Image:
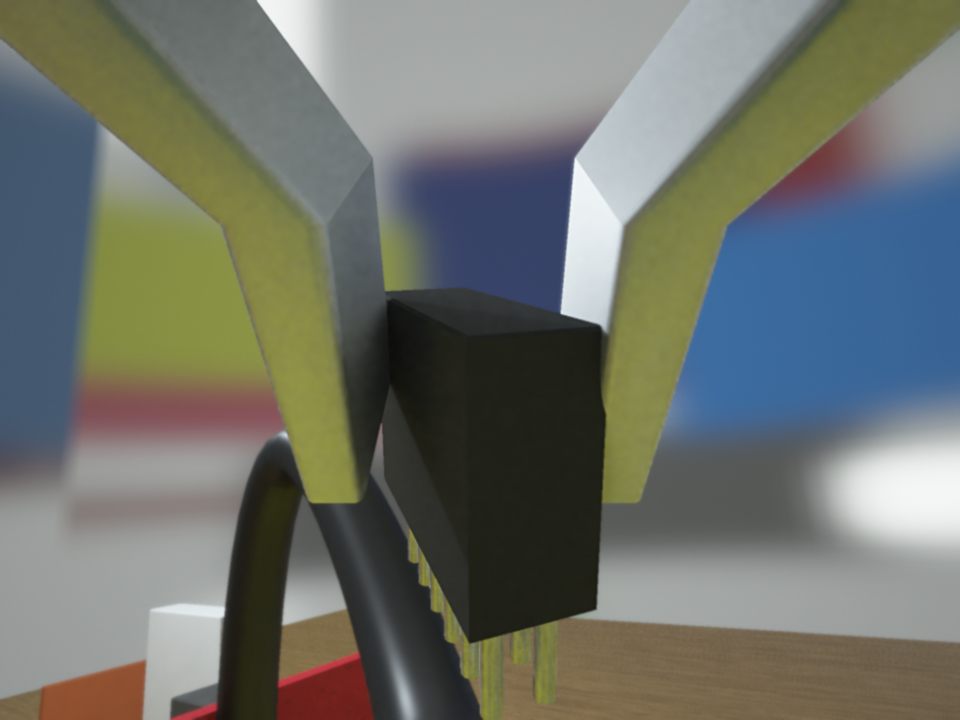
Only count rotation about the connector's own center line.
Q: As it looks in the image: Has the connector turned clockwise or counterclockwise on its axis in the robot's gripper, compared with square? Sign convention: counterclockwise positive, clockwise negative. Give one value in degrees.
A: 20
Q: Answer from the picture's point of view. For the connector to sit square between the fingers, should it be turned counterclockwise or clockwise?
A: Clockwise
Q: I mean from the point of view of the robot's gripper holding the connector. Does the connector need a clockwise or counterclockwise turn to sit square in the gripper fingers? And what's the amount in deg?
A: Clockwise, 20°
